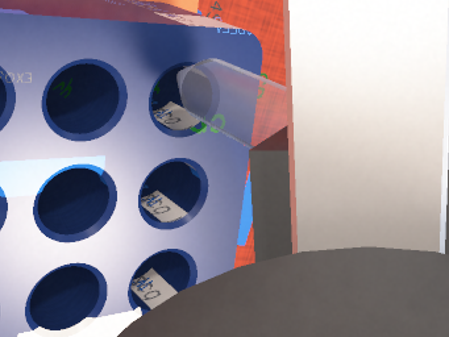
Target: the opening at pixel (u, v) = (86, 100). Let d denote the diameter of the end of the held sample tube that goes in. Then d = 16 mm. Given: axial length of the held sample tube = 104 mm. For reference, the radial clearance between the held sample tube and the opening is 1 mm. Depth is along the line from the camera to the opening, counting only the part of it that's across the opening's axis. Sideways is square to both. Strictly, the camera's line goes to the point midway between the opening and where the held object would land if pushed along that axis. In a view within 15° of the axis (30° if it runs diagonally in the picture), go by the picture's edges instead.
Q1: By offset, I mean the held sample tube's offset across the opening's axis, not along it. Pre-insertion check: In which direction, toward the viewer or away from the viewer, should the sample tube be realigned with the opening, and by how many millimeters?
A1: Toward the viewer, 20 mm
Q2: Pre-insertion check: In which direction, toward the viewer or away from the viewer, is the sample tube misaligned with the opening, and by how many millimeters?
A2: Away from the viewer, 20 mm
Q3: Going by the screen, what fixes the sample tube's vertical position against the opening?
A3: Bring it lower
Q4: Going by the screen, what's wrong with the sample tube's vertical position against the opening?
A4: It's high
